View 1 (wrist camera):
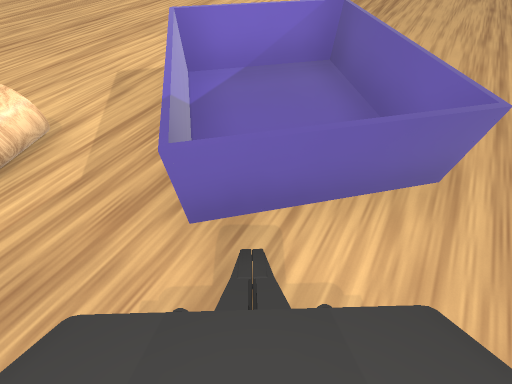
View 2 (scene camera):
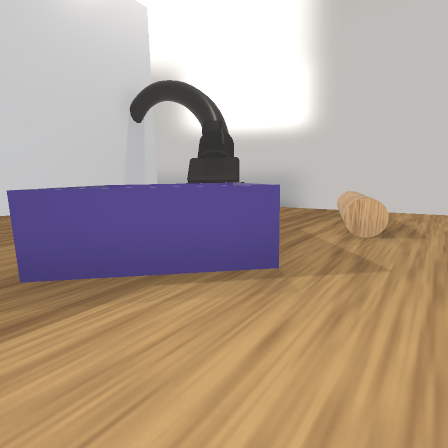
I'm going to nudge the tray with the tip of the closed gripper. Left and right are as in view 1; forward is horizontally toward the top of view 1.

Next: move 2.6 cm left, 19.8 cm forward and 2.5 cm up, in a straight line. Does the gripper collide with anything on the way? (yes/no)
yes
